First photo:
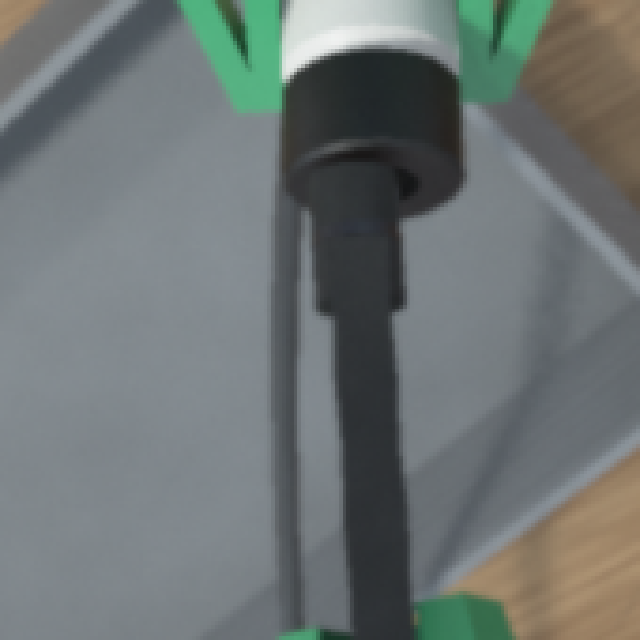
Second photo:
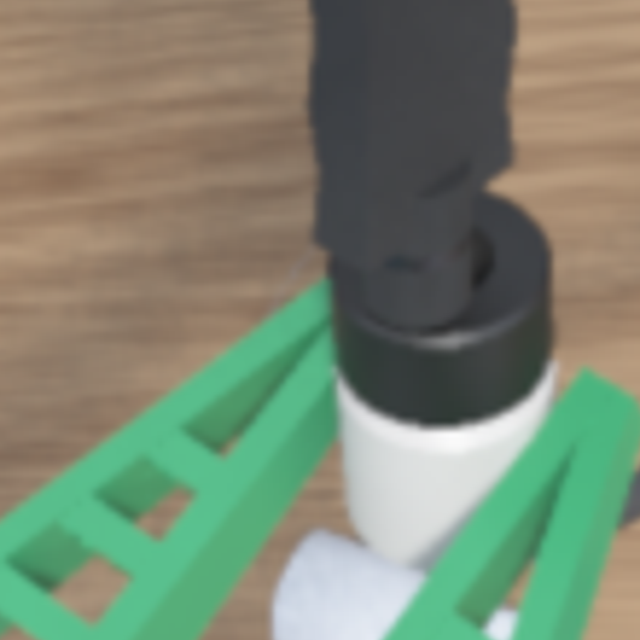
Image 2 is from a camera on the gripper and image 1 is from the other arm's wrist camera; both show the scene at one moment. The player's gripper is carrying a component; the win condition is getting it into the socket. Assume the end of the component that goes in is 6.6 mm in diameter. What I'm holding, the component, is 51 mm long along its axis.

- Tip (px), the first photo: x=352, y=177
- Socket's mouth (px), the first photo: x=374, y=185
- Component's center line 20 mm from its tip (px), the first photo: x=370, y=442
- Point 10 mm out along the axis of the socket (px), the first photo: x=379, y=307
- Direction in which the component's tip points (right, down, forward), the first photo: [-0.06, -0.95, 0.32]
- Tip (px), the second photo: x=415, y=293
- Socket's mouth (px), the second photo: x=439, y=257
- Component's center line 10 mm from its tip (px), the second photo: x=414, y=162
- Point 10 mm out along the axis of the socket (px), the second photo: x=433, y=138
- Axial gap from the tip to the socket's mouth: 0.0012 m
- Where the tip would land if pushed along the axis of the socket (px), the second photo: x=416, y=307
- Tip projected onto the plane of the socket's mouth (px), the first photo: x=351, y=162
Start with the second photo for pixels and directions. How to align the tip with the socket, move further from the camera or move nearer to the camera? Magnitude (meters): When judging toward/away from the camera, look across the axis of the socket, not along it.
Further, 0.0041 m
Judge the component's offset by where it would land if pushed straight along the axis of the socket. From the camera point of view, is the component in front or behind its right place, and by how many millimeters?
In front, 4.1 mm
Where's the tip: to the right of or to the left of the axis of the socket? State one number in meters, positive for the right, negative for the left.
-0.0015
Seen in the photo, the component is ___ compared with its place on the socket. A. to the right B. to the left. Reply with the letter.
B
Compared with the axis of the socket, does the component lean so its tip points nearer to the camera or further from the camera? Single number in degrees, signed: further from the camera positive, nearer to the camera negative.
-5.3
